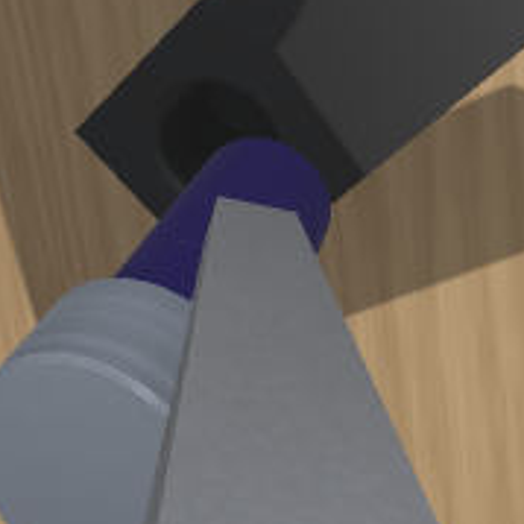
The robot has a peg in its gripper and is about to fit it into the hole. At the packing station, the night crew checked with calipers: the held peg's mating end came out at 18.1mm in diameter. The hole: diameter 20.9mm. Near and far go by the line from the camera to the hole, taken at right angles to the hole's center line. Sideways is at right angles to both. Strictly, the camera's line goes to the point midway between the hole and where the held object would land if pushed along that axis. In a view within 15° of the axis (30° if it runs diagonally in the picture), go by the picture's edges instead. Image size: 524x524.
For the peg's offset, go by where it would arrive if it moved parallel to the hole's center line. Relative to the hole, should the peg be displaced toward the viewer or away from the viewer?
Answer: Away from the viewer

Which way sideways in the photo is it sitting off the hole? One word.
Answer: right

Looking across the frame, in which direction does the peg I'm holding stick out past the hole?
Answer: To the right.

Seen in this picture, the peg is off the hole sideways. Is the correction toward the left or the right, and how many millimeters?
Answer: Toward the left, 10.2 mm
